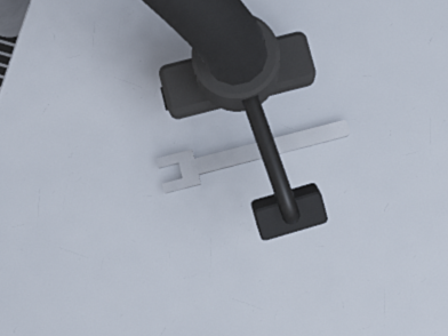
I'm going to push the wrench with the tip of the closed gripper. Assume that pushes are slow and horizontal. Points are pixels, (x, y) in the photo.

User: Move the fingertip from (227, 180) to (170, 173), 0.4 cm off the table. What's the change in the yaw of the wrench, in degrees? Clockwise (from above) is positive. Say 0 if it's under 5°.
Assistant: 13
